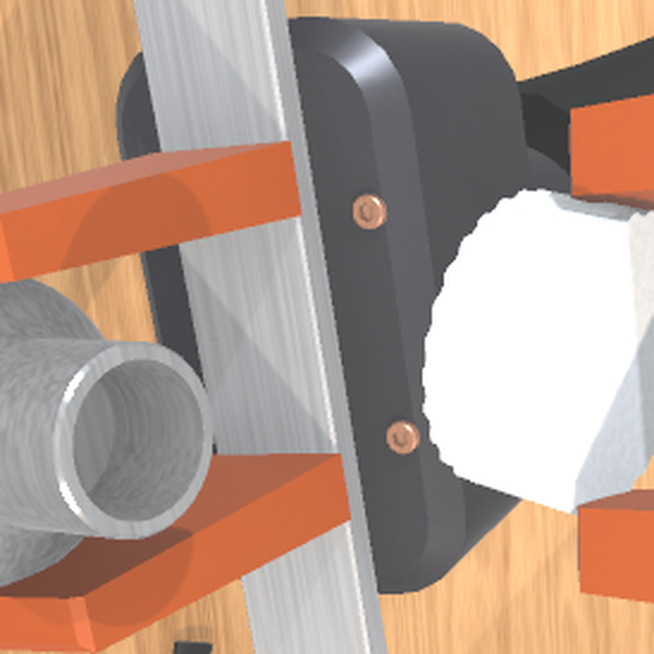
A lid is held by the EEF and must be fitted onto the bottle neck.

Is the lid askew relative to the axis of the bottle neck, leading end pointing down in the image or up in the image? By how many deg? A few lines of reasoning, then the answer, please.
Leading end at (515, 338)
10 mm back along its center line: (612, 363)
If it were straight, that would be at (615, 339)
The difference has a component of 23.6 px down in the image
At about 11.65 px/mm, that's 23.6 / 11.65 = 2.0 mm
Its rear end leans asin(2.0 / 10) = 12° that way, so its leading end points up in the image
So: 12° up
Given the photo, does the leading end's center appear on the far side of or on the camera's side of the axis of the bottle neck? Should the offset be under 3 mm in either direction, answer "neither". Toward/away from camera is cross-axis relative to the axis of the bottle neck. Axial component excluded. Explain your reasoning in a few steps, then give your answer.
Leading end at (515, 338), bottle neck at (142, 440)
Gap along the axis ≈ 46.8 mm
Pushed straight on, it lands at (137, 331)
Its miss has a component of 9.7 px towards the camera
Scale that way ≈ 7.57 px/mm
Offset = 9.7 / 7.57 = 1.3 mm
So: neither
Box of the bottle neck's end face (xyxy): [60, 345, 213, 535]
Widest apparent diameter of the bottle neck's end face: 191 px
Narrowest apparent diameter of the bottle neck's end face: 152 px
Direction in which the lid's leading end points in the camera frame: [-0.88, -0.23, 0.42]
